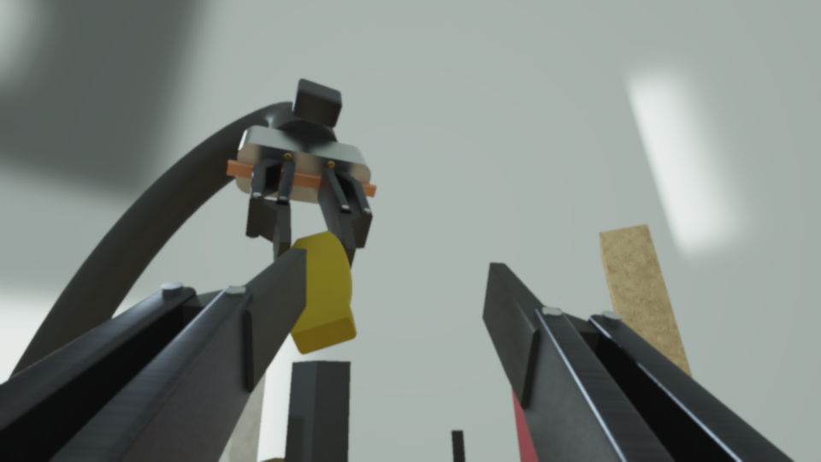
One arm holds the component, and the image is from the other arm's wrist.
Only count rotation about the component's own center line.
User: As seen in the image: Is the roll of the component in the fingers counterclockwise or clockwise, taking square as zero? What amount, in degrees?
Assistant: 25.6 degrees counterclockwise
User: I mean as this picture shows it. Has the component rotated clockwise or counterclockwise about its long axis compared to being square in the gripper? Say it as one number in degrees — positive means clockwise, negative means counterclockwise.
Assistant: -25.6
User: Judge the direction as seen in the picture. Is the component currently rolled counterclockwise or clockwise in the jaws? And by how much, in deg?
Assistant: 25.6 degrees counterclockwise
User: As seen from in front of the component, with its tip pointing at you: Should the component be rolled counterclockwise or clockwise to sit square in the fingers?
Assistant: Clockwise
